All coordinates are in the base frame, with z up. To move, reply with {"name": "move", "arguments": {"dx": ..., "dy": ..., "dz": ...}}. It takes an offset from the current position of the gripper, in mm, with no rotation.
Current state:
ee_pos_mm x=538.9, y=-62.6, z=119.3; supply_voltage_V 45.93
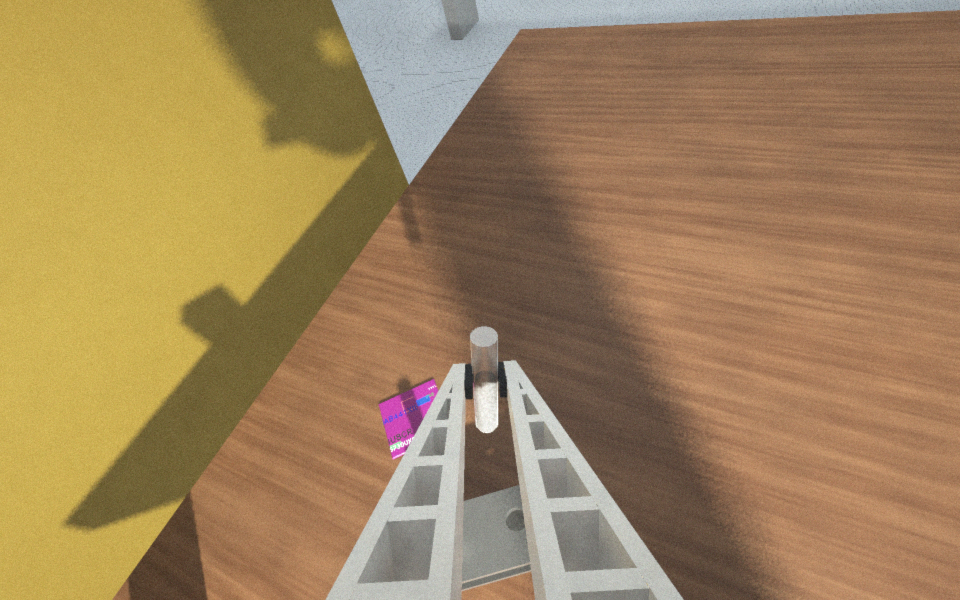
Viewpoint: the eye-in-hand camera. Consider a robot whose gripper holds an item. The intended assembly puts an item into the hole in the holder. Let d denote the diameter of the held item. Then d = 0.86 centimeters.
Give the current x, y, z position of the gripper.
x=538.9, y=-62.6, z=119.3
